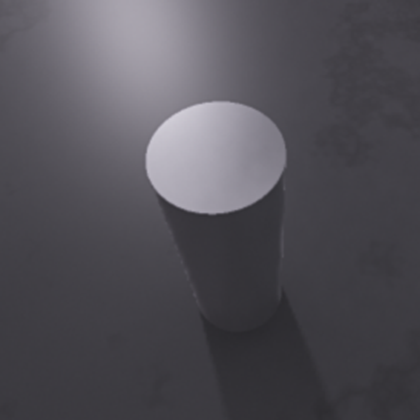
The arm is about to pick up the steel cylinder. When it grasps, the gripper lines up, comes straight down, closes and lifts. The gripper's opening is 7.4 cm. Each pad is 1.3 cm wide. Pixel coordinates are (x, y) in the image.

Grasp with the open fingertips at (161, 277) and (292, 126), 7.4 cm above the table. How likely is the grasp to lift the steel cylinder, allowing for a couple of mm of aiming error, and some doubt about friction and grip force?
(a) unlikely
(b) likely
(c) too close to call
b
